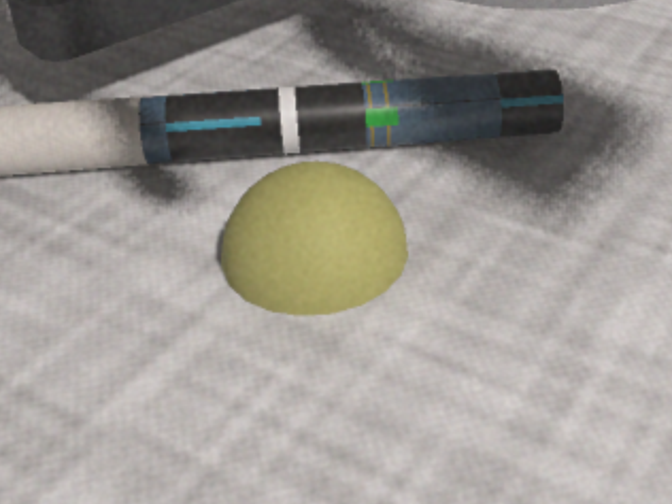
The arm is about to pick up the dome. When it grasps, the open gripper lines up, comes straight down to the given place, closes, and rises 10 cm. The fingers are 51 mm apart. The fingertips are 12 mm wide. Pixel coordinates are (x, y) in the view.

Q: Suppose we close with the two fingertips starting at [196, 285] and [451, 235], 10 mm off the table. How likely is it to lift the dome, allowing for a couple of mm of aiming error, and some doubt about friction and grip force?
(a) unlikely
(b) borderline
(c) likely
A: a
